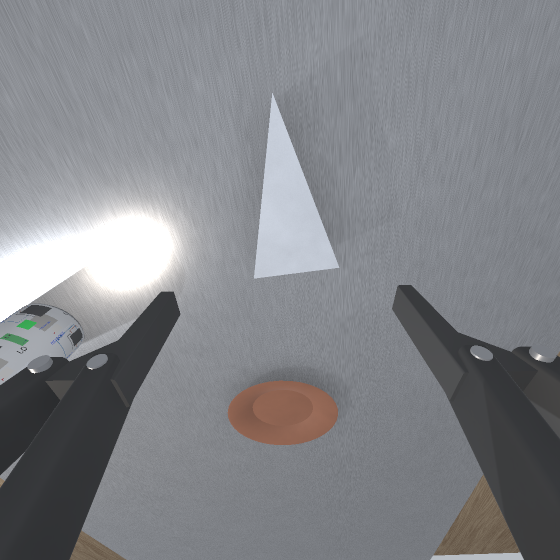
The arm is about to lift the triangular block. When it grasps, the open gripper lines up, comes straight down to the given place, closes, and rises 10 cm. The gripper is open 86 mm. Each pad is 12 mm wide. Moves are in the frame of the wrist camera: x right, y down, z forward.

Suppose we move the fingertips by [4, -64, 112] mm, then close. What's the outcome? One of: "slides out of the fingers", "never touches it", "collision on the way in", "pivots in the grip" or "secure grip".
secure grip

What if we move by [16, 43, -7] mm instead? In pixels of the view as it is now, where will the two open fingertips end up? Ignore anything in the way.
[213, 423] and [448, 419]

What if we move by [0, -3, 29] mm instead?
[200, 291] and [368, 286]
